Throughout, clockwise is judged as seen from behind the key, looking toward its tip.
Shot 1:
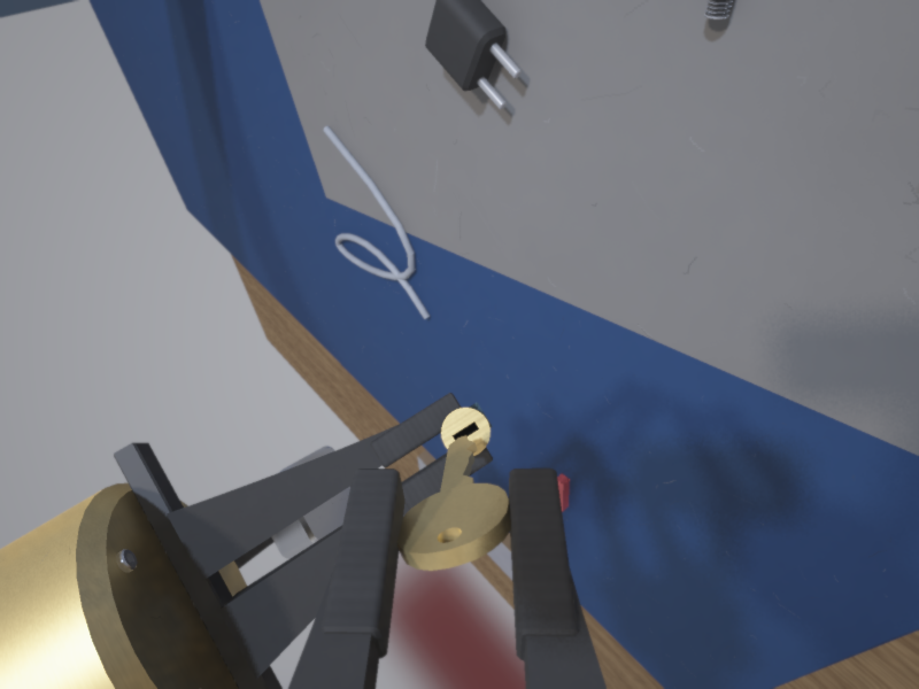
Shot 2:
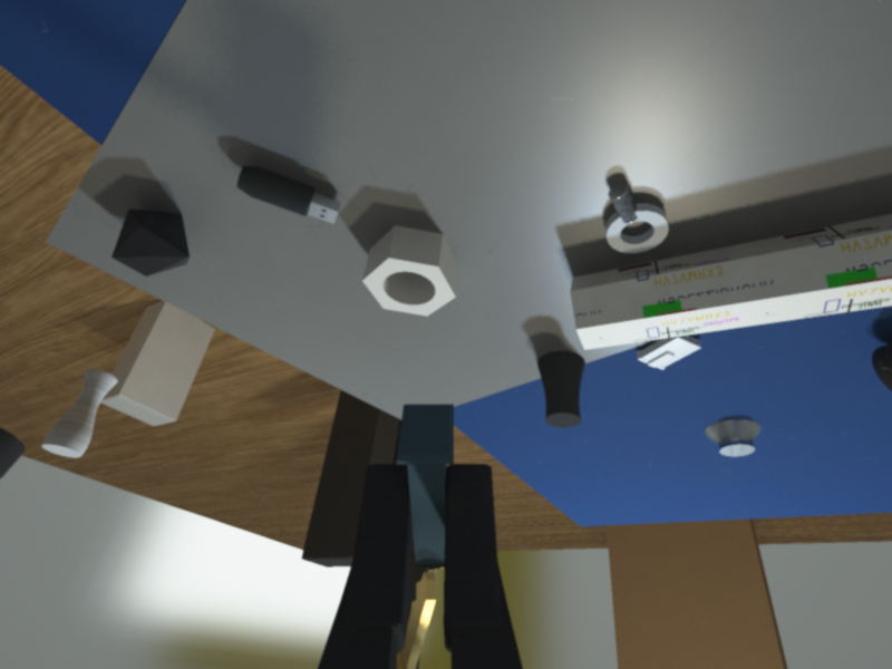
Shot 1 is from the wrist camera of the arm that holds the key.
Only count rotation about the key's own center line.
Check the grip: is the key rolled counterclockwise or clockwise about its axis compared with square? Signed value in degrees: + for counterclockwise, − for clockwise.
+16
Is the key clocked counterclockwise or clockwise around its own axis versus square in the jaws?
Counterclockwise
